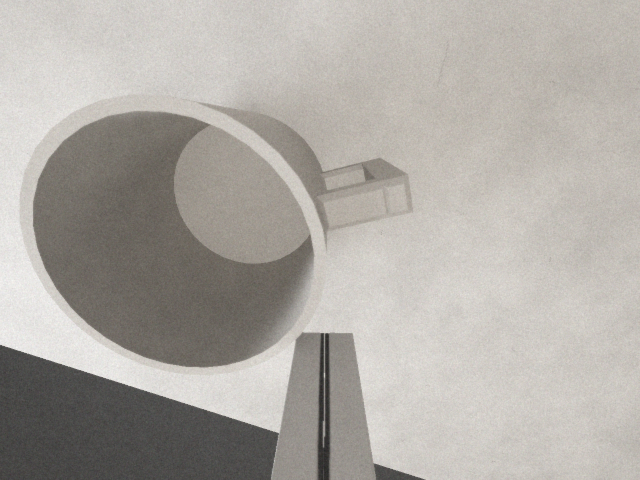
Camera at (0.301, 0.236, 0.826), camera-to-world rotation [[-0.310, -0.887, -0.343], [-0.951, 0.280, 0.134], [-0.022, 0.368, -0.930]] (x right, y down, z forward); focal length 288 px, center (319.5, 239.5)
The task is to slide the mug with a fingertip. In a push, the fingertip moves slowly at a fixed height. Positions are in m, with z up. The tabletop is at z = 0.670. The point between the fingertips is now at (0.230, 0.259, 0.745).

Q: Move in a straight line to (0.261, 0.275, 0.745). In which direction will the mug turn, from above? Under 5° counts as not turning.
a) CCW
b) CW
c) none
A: c
